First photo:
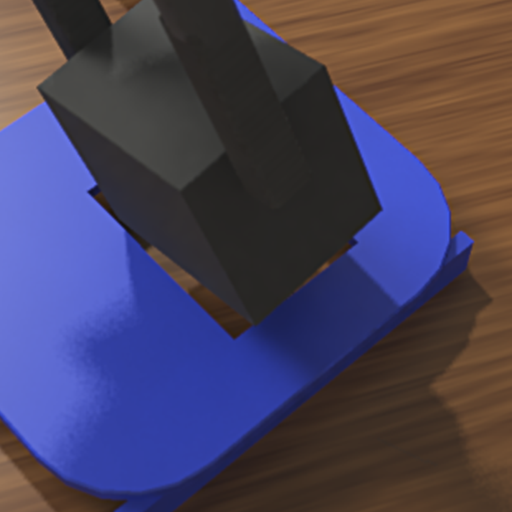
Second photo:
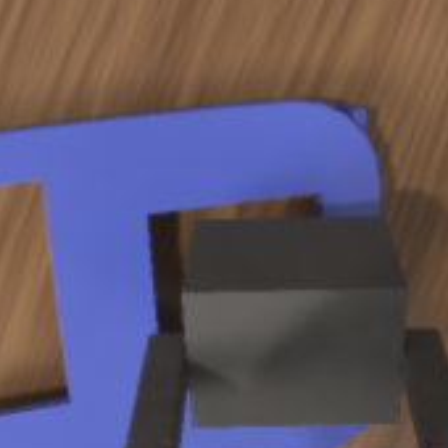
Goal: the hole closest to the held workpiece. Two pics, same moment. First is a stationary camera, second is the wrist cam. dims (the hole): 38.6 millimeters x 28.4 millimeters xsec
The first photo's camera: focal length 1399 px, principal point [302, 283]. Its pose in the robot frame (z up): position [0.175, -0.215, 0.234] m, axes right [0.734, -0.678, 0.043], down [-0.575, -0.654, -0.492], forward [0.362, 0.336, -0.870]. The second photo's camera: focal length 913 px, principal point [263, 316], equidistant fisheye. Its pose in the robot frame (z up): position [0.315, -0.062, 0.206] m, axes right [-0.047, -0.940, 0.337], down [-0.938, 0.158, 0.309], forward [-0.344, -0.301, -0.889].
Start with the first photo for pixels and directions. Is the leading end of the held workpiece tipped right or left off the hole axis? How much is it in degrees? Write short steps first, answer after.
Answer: Leading end at [246, 215]
30 mm back along its center line: [180, 86]
If it were straight, that would be at [248, 104]
The difference has a component of 68.3 px left
At about 6.85 px/mm, that's 68.3 / 6.85 = 10.0 mm
Its tail end leans asin(10.0 / 30) = 19° that way, so its leading end points right
=> right, 19°
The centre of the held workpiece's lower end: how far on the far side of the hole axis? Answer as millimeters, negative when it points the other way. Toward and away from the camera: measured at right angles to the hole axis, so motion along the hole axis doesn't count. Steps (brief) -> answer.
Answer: The first photo: leading end at [246, 215], hole at [221, 216]
The second photo: leading end at [290, 279], hole at [240, 267]
Let g be the gap along the axis, d the offset away from the first photo's camera, and s the offset to the right in the first photo
s ≈ 4.1 mm
In the first photo it looks 0.2 mm out along the axis: 0.53 g + 0.85 d - 0.01 s = 0.2
In the second photo it looks 9.4 mm out along the axis: 0.41 g - 0.91 d - 0.07 s = 9.4
Solving: g = 10.2 mm, d = -6.1 mm
=> -6.1
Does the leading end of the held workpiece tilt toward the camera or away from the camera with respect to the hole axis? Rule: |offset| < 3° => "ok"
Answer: toward
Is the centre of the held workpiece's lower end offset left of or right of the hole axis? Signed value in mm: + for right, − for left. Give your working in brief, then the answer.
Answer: Leading end at [246, 215], hole at [221, 216]
Gap along the axis ≈ 10.2 mm
Pushed straight in, it lands at [245, 247]
Its miss has a component of 24.1 px right
Scale that way ≈ 5.86 px/mm
Offset = 24.1 / 5.86 = 4.1 mm
=> 4.1
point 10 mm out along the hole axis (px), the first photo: [221, 184]
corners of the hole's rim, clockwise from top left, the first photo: [86, 191], [210, 104], [358, 242], [234, 340]
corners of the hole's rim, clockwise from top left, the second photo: [146, 214], [322, 191], [326, 315], [158, 344]
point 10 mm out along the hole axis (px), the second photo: [256, 280]
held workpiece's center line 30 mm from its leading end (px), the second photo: [295, 355]
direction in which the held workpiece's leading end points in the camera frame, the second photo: [0.00, -0.48, 0.88]
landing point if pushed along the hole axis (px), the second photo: [273, 266]
